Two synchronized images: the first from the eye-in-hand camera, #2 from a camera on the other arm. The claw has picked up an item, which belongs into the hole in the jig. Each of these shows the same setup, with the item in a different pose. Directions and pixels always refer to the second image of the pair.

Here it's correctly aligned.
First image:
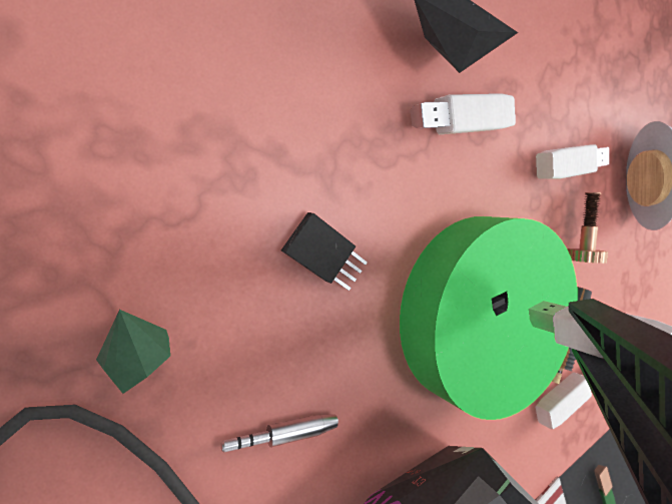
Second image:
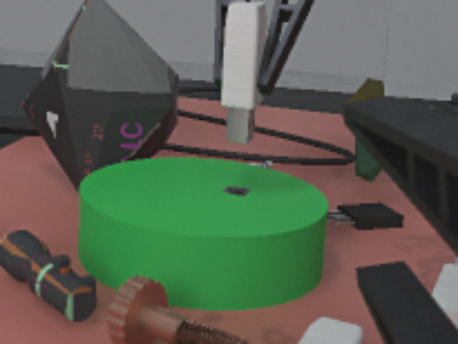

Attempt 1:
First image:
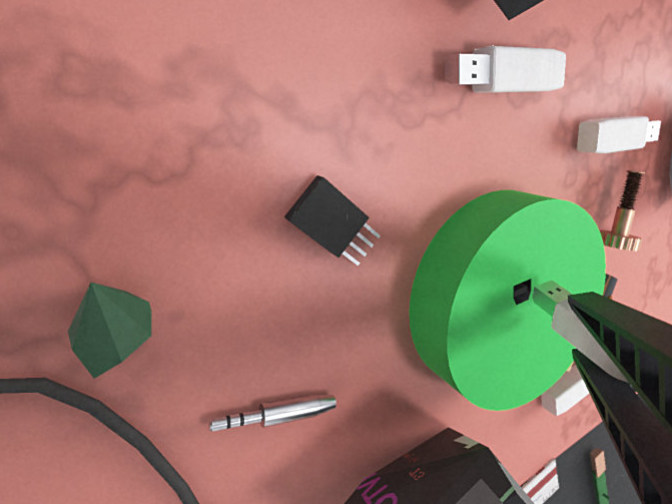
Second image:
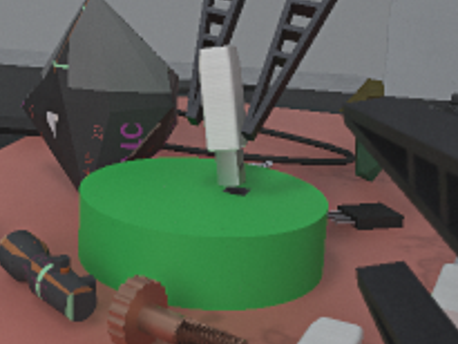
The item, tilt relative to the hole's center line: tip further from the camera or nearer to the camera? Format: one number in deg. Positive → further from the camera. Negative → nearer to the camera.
-7
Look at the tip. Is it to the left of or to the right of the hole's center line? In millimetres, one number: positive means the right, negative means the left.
-1.5

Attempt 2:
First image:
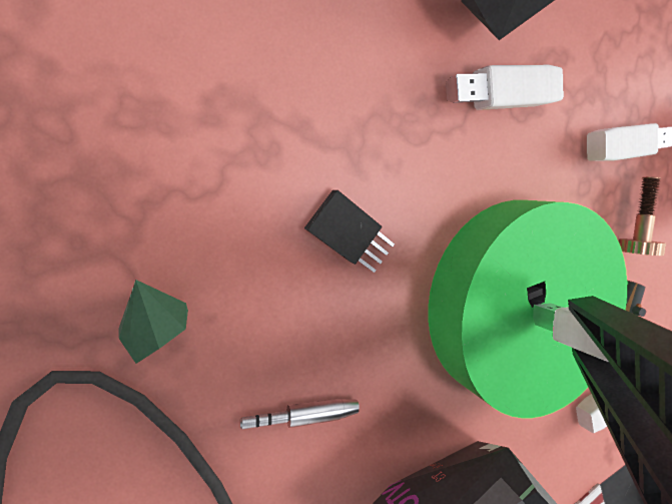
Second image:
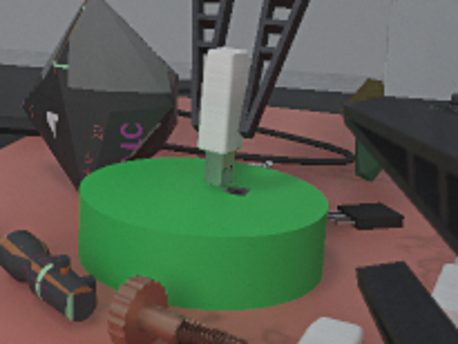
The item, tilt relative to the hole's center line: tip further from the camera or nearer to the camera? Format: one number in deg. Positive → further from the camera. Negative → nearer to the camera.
0
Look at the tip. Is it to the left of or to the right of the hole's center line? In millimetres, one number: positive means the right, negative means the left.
-6.4

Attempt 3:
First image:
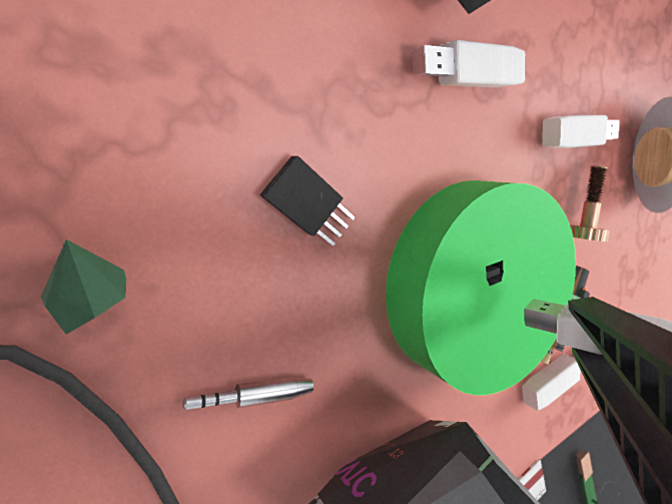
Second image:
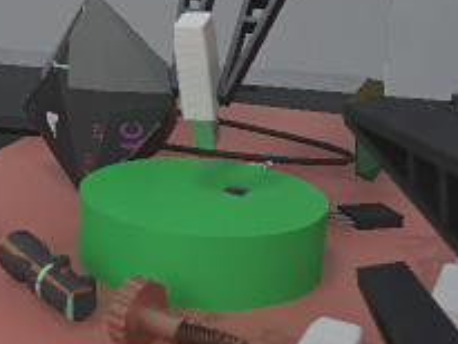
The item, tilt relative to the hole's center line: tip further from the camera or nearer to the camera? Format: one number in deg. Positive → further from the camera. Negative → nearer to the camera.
16
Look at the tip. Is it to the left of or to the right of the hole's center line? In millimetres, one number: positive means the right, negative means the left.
-10.4
